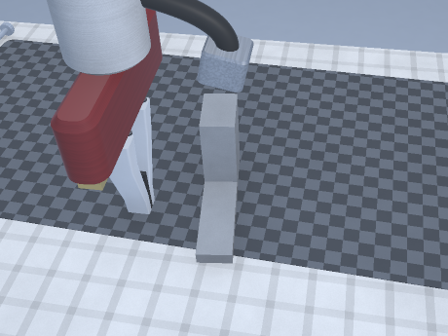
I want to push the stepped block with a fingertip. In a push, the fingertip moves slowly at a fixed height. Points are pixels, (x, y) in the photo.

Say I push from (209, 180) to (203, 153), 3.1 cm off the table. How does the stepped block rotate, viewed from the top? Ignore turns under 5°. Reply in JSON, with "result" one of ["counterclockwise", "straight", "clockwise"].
{"result": "clockwise"}
